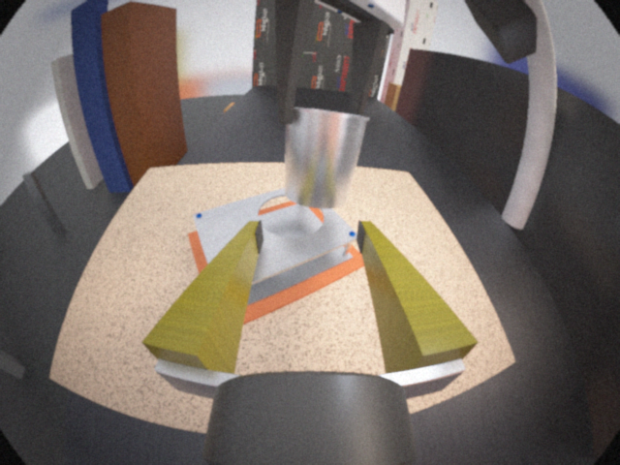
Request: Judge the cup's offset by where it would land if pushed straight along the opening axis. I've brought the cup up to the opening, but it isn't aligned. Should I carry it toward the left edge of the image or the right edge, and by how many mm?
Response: The left edge, 19.8 mm

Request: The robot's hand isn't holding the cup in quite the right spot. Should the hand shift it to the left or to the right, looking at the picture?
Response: It should shift it to the left.

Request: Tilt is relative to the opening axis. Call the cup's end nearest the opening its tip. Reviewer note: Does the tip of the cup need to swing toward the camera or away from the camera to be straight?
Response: The tip needs to swing 13° away from the camera.

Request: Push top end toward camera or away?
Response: toward
